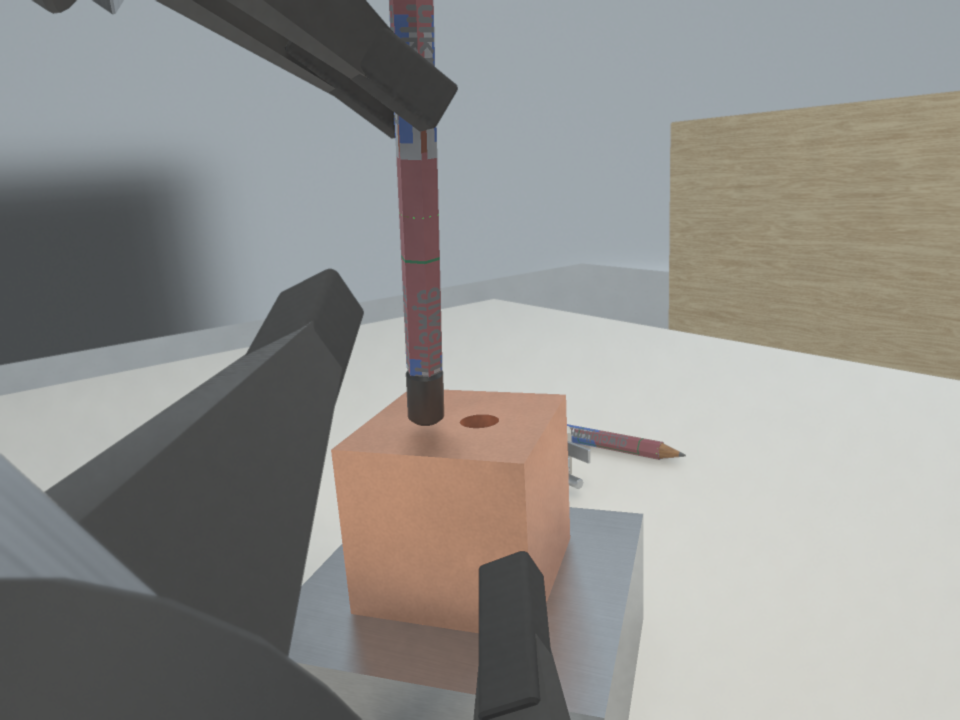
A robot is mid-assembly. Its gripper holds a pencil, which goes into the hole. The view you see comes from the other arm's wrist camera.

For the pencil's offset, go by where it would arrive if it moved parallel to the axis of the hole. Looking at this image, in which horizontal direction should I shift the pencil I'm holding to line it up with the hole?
To the right.

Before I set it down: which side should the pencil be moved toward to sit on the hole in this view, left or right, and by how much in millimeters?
Right, 13.2 millimeters

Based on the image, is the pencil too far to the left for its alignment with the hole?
Yes

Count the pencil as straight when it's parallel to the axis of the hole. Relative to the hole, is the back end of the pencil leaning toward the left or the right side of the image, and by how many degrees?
Toward the right side, 3 degrees

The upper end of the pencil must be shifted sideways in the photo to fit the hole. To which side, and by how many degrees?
Left, 3°

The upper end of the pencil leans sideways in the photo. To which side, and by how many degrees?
Right, 3°

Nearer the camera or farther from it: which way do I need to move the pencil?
Farther from it.

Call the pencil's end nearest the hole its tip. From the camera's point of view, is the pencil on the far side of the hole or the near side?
The near side

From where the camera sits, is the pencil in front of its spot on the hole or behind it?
in front

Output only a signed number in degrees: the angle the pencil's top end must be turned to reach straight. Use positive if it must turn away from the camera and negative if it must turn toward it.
10

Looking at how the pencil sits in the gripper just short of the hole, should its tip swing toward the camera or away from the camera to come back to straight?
Its tip should swing 10° toward the camera.
